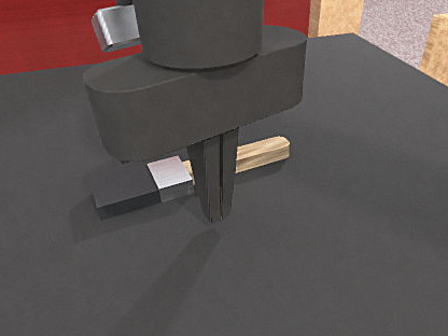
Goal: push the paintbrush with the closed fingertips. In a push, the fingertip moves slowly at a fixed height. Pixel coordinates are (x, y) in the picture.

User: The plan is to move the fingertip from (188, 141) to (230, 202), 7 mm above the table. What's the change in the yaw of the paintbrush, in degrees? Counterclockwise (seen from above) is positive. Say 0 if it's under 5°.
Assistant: -47
